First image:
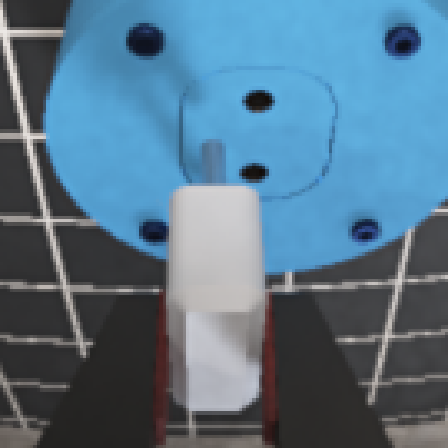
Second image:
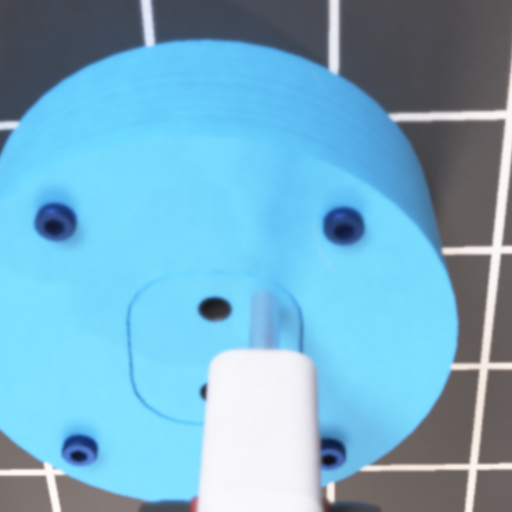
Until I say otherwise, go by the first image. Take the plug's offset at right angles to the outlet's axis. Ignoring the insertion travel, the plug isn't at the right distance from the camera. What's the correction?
Bring it closer to the camera.

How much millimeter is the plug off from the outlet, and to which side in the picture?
8.2 mm to the left

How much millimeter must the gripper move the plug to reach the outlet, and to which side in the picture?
8.2 mm to the right
